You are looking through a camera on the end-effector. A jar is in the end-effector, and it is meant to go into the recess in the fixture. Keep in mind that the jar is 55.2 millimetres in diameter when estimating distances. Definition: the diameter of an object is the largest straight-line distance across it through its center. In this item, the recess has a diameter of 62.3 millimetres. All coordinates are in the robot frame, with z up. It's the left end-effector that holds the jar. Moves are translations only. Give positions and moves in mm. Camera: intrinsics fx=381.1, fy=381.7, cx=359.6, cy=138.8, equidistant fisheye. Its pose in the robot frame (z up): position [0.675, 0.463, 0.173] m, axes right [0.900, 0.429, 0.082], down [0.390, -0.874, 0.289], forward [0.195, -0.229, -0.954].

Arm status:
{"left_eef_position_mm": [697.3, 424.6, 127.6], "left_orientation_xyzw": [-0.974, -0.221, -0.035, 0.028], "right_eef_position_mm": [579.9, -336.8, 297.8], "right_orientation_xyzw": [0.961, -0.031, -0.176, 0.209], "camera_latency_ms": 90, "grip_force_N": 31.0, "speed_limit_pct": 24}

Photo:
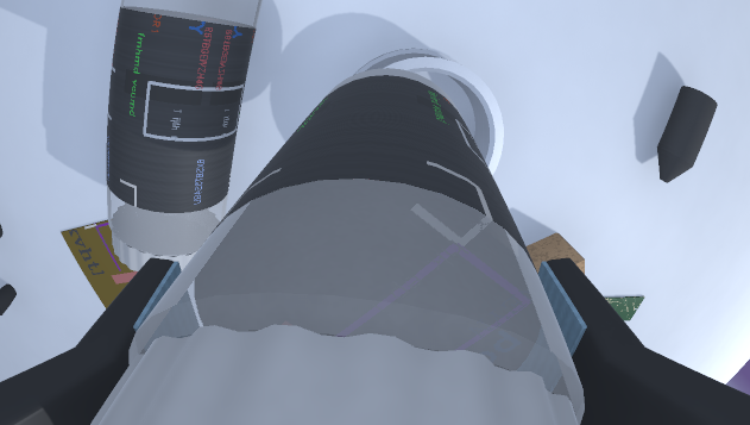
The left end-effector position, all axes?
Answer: [697.3, 424.6, 127.6]
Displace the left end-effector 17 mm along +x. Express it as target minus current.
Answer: [17.0, 0.0, 0.0]
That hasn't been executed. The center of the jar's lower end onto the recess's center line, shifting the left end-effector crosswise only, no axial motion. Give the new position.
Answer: [718.4, 425.8, 127.6]
